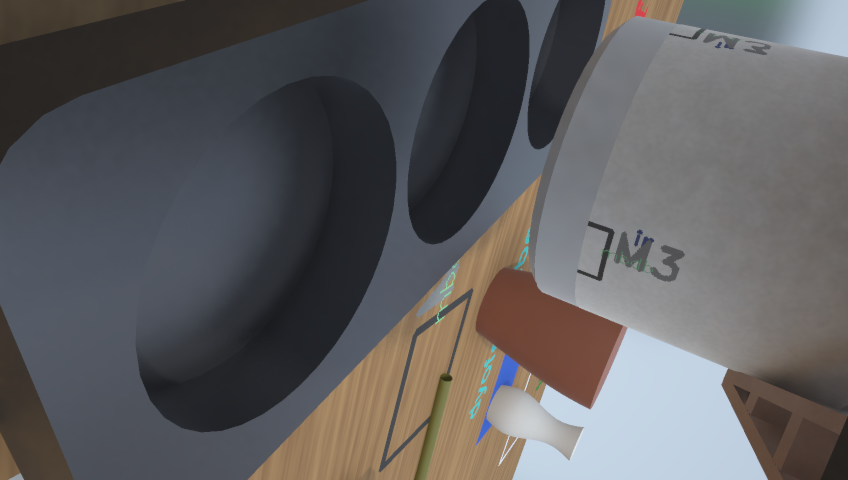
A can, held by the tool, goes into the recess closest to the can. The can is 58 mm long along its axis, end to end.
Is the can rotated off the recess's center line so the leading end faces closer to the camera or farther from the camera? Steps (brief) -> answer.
Leading end at (584, 159)
30 mm back along its center line: (770, 215)
If it were straight, that would be at (768, 219)
The difference has a component of 0.6 px closer to the camera
At about 0.57 px/mm, that's 0.6 / 0.57 = 1.1 mm
Its rear end leans asin(1.1 / 30) = 2° that way, so its leading end points farther from the camera
So: farther

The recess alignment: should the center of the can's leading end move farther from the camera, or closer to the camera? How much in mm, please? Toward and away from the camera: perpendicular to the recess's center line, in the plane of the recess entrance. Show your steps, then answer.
Leading end at (584, 159), recess at (475, 126)
Gap along the axis ≈ 23.7 mm
Pushed straight in, it lands at (463, 119)
Its miss has a component of 12.9 px closer to the camera
Scale that way ≈ 1.93 px/mm
Offset = 12.9 / 1.93 = 6.7 mm
So: farther, 6.7 mm

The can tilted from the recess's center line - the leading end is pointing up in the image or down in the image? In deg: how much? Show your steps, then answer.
Leading end at (584, 159)
30 mm back along its center line: (770, 215)
If it were straight, that would be at (768, 219)
The difference has a component of 4.3 px up in the image
At about 6.67 px/mm, that's 4.3 / 6.67 = 0.6 mm
Its rear end leans asin(0.6 / 30) = 1° that way, so its leading end points down in the image
So: down, 1 degree

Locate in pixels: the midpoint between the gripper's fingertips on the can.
(828, 240)

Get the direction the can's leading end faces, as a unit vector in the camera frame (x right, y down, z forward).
[-0.85, -0.34, 0.41]

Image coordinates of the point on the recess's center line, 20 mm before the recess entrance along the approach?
(570, 158)

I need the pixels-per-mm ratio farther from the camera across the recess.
1.8

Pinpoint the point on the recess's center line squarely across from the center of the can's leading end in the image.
(589, 164)
